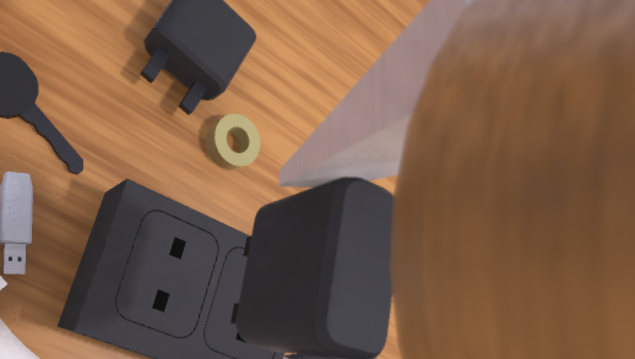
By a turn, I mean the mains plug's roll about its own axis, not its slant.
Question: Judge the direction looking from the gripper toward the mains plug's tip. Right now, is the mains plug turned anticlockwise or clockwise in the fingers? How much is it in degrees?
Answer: 16.5° clockwise
